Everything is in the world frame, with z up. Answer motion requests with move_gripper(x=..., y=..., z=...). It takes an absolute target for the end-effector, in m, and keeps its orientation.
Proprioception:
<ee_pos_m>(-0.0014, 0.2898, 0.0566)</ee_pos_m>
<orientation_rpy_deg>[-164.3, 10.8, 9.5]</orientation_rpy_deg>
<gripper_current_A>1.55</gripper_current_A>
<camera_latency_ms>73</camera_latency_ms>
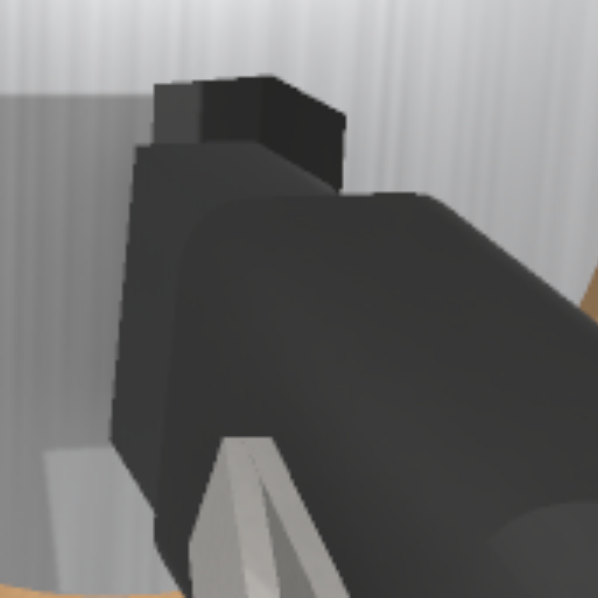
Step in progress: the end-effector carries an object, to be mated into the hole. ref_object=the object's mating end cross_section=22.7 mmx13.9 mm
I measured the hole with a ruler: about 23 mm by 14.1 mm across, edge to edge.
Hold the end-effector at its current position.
move_gripper(x=-0.0014, y=0.2898, z=0.0566)
